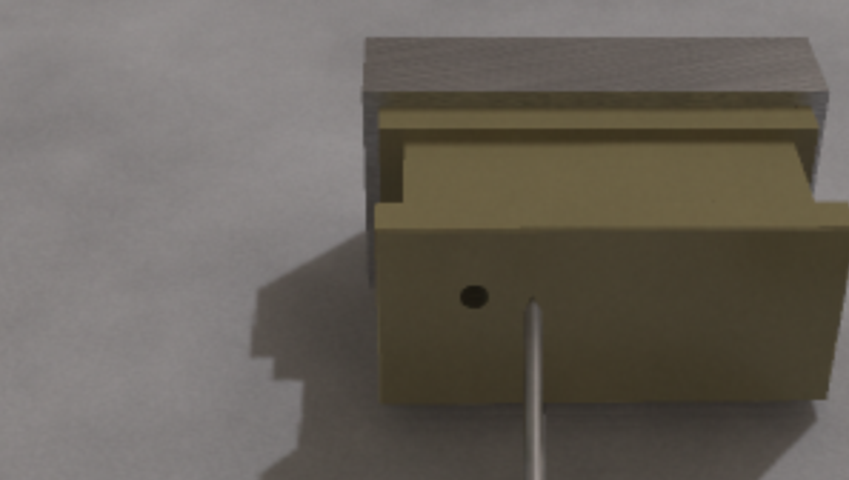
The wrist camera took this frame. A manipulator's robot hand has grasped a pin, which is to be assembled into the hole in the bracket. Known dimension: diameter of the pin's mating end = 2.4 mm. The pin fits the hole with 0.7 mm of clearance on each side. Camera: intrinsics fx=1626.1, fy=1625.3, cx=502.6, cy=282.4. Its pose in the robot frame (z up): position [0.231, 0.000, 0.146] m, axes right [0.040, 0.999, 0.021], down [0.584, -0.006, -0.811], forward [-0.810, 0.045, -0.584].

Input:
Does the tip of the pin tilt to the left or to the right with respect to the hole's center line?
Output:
right
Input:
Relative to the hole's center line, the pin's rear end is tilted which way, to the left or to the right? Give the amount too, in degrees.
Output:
left, 3°
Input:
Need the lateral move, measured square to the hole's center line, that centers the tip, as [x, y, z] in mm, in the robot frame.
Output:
[0.0, -7.4, -1.5]
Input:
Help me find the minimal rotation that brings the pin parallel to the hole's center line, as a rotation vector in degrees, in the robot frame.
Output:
[0, 1, 3]
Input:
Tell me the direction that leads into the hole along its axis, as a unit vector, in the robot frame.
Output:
[-1.00, 0.00, 0.00]
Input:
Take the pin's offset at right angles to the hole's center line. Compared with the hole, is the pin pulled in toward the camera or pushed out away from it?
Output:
Pulled in
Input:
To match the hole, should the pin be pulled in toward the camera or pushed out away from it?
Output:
Pushed out
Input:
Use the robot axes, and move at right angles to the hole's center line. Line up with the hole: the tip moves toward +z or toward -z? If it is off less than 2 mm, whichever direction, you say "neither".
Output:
neither
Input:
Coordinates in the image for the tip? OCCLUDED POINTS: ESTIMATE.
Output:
(532, 297)
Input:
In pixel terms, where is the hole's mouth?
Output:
(474, 297)
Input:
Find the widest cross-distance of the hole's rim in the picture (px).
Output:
29 px
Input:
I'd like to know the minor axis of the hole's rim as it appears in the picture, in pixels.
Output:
23 px
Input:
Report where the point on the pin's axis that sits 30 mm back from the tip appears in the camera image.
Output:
(533, 450)
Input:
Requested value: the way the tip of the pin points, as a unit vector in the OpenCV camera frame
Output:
[0.01, -0.57, 0.82]
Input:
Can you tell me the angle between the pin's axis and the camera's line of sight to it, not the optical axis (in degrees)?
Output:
36°
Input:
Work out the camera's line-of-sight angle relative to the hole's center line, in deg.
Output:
36°
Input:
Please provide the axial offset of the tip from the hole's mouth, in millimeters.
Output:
2.1 mm
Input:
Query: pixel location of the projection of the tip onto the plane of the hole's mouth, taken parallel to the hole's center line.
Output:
(531, 287)
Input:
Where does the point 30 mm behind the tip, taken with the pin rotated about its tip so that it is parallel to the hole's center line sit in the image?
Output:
(547, 453)
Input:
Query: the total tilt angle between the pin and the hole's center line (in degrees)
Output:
3°
